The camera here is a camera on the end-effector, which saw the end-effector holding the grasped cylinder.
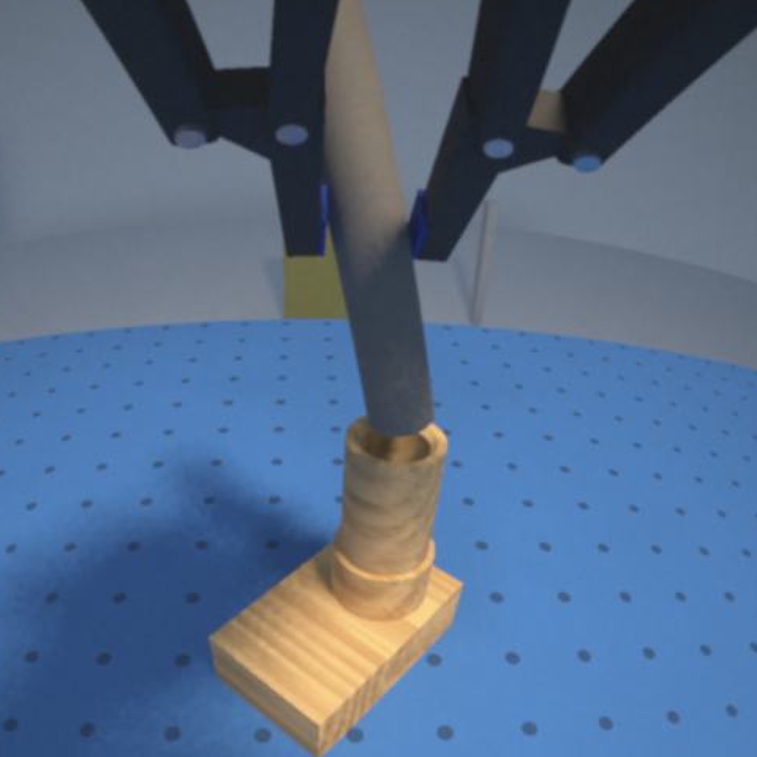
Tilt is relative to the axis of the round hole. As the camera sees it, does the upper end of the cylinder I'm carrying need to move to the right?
Yes

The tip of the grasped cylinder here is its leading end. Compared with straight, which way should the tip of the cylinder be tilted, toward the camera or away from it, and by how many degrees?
Away from the camera, 2°

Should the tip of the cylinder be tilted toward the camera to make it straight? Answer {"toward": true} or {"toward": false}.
{"toward": false}

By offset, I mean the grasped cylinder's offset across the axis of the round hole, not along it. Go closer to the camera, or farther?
Farther.

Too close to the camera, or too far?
Too close.

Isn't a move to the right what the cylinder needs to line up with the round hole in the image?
No
